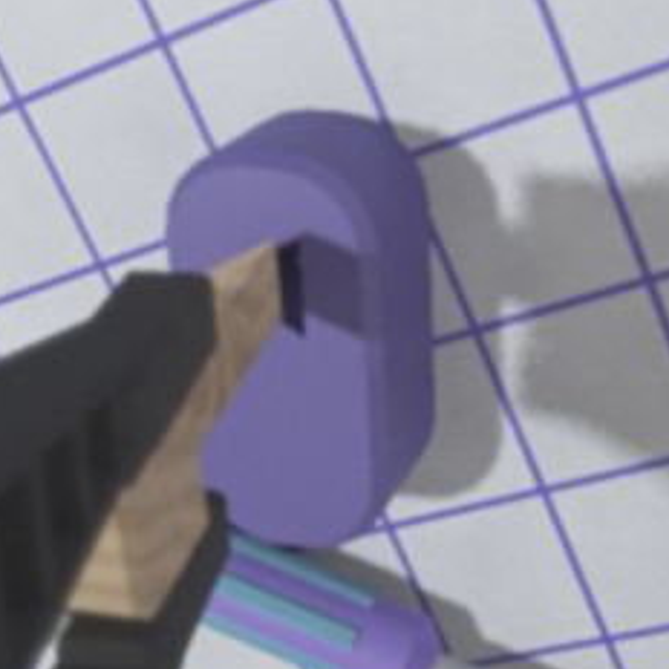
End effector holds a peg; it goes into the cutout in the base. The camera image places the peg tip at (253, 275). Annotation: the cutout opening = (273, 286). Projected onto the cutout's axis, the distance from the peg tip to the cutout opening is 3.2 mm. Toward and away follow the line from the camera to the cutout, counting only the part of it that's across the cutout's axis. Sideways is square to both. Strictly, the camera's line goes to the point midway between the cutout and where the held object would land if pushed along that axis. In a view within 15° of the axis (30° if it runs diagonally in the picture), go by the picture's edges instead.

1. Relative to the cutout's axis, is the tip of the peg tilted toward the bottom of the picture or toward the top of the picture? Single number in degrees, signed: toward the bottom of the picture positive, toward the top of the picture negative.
-9
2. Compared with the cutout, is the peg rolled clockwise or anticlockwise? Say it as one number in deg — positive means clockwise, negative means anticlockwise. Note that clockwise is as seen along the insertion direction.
2
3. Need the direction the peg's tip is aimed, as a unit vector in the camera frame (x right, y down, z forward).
[0.19, -0.51, 0.84]
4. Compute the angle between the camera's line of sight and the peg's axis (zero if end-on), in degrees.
35°
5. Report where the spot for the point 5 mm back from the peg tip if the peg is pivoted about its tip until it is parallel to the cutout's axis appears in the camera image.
(232, 293)
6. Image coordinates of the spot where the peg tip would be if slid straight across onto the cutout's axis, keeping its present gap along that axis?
(261, 297)
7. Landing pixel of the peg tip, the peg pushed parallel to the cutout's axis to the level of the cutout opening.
(266, 265)
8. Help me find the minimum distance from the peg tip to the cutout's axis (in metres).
0.0025 m
